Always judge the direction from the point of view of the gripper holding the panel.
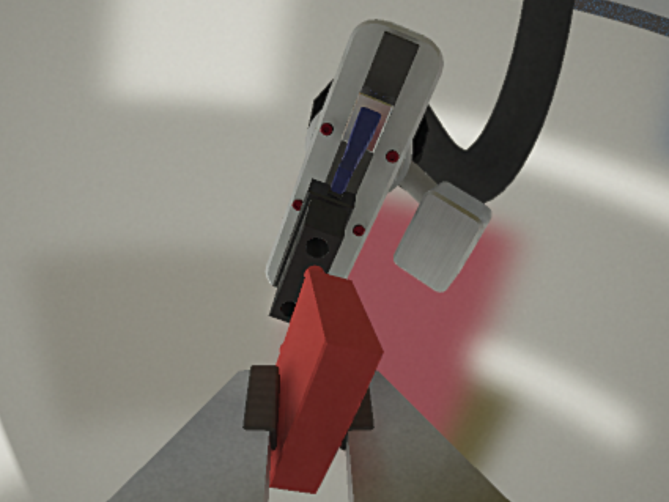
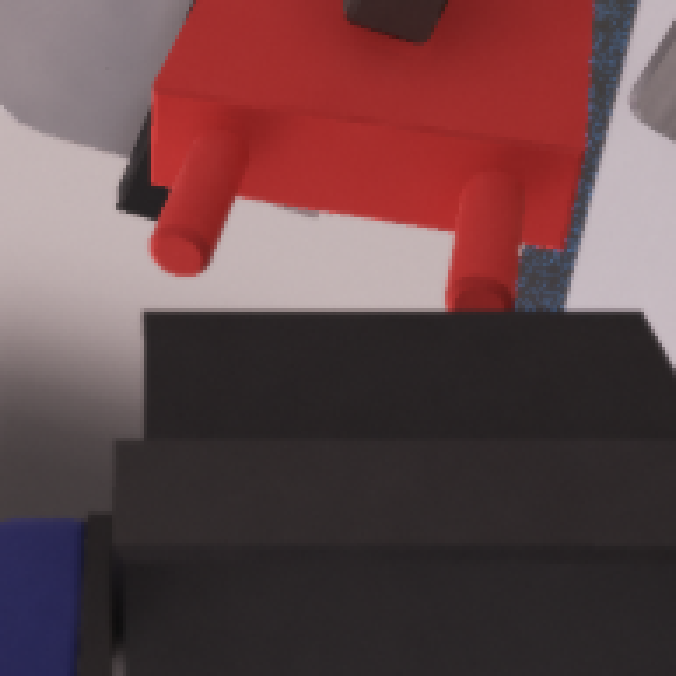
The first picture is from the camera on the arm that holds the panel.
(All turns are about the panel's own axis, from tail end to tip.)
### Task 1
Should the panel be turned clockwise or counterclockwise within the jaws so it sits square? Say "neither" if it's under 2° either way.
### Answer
Counterclockwise
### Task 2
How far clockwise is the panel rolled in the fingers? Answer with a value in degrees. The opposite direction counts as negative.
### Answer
18
